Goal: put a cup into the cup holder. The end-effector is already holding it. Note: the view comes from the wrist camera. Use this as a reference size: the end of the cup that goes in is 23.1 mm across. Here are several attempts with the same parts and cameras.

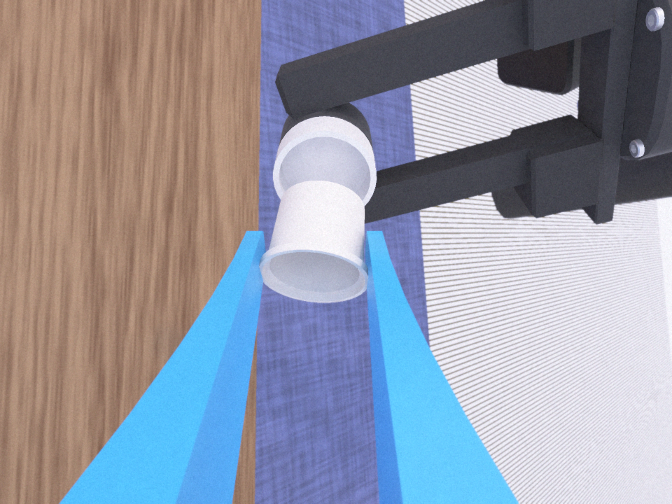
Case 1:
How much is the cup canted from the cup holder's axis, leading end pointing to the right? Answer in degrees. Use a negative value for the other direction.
3.9
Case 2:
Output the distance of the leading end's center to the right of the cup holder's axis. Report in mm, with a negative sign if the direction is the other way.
-0.3
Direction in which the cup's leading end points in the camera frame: [0.09, -0.85, 0.52]

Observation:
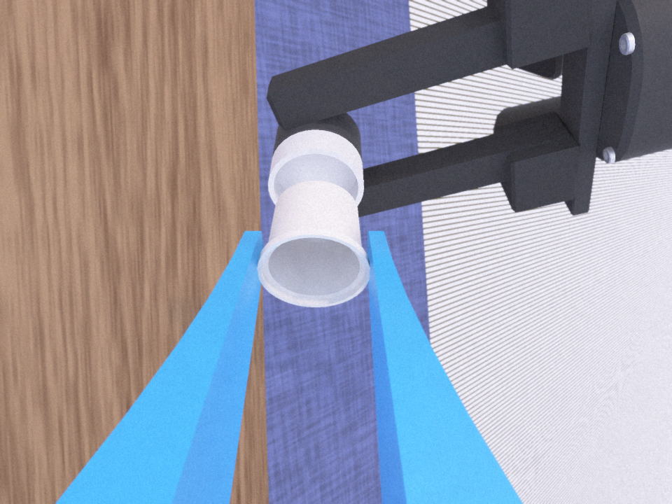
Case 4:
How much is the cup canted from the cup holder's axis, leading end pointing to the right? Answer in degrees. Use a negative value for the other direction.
0.0
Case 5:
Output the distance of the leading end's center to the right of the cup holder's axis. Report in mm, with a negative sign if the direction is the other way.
0.4
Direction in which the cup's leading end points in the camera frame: [0.00, -0.74, 0.68]

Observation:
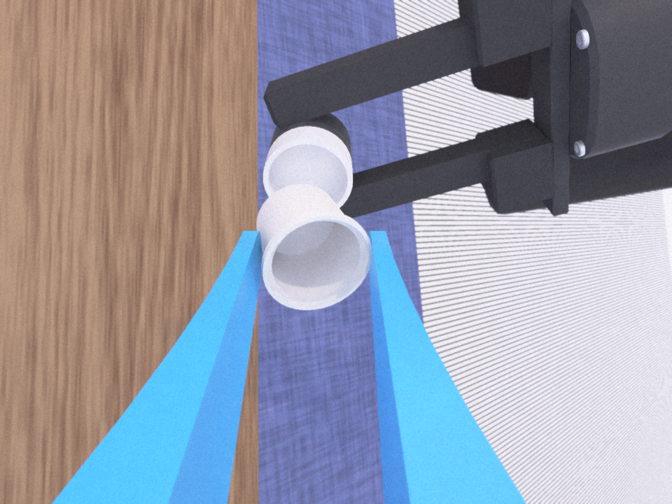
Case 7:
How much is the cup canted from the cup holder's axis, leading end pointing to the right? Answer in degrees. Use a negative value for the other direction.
-17.3
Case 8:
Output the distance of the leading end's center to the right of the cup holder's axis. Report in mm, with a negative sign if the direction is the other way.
-1.9
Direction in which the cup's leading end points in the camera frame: [-0.31, -0.54, 0.78]

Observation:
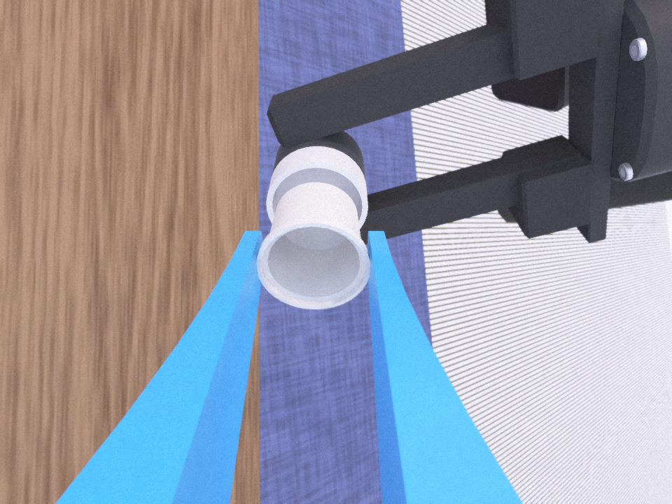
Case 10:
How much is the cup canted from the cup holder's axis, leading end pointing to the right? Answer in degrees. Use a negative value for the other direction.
0.0
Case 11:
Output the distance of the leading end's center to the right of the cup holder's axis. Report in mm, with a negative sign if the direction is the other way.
0.0
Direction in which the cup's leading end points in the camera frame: [0.00, -0.63, 0.78]

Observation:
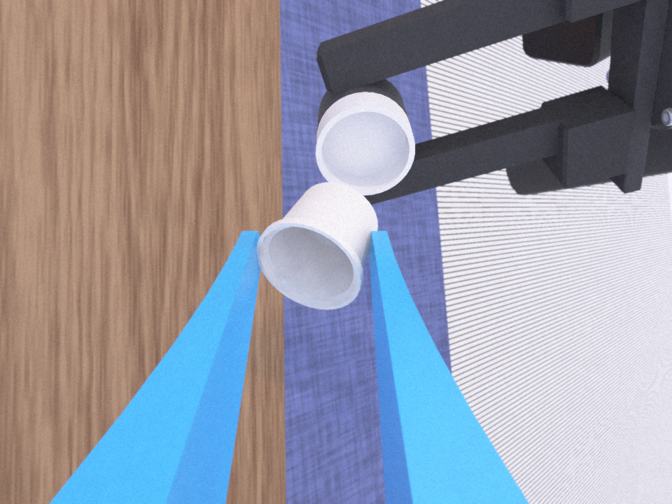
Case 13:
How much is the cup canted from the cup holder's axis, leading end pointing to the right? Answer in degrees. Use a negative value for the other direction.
20.3
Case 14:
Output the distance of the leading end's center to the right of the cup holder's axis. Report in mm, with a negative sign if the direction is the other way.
-8.8
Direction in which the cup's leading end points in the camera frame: [0.35, -0.62, 0.70]

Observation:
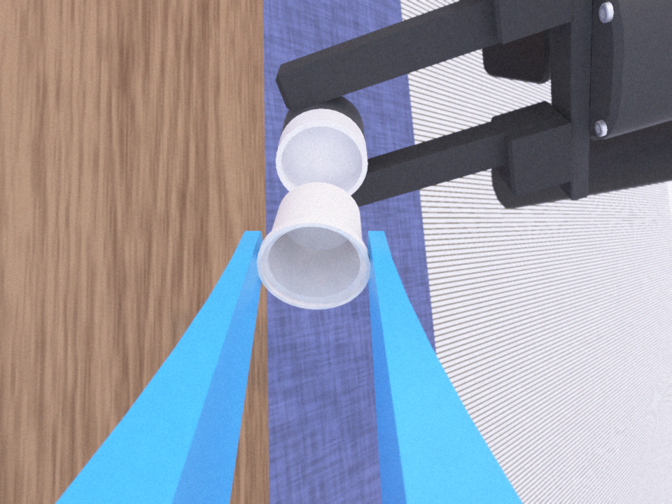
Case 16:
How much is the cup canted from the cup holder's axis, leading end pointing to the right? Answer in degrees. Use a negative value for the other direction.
1.8
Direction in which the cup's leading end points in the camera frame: [0.03, -0.62, 0.78]
